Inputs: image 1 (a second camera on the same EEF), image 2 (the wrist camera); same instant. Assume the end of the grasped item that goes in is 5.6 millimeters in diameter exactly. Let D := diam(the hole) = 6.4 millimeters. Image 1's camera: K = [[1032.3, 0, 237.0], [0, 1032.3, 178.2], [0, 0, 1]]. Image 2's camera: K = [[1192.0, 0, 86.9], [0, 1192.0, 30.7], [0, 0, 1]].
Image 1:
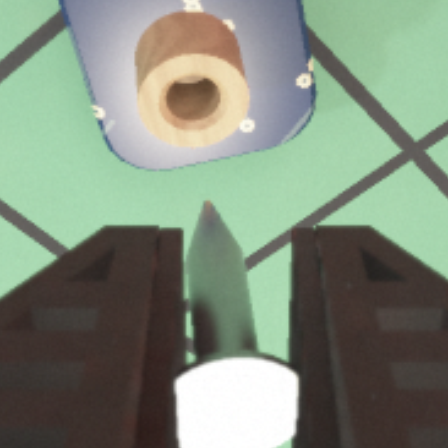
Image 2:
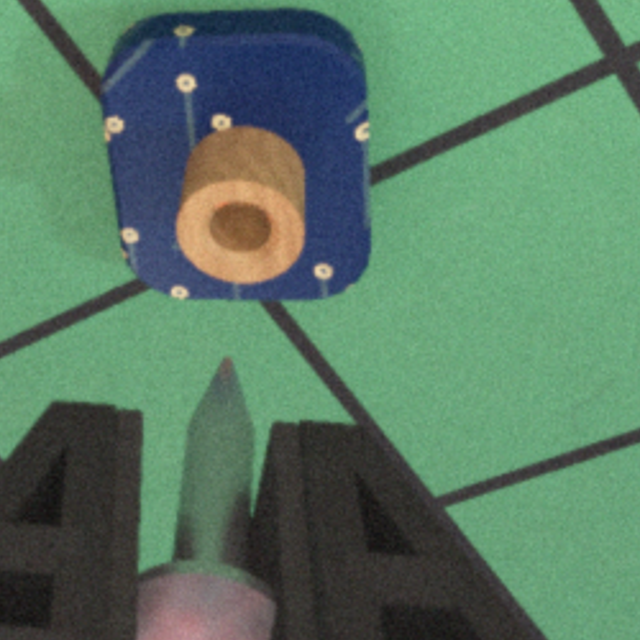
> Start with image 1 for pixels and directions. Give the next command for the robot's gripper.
It's lined up and straight, so push it straight in.

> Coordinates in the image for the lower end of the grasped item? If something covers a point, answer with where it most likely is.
(207, 203)

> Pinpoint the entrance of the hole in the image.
(193, 102)

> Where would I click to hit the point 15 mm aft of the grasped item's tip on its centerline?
(221, 308)

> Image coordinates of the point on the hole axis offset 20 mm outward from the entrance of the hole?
(208, 213)

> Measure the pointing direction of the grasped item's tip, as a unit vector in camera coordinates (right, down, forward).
[-0.10, -0.62, 0.78]

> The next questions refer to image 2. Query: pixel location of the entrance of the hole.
(239, 232)

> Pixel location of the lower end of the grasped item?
(227, 360)

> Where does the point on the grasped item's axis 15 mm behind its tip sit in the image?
(215, 496)

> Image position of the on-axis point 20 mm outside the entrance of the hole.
(226, 373)

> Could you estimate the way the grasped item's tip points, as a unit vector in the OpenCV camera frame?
[0.16, -0.47, 0.87]

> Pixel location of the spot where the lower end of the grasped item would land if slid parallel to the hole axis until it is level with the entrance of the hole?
(239, 232)

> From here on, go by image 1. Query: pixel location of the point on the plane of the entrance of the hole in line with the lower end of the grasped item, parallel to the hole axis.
(194, 102)
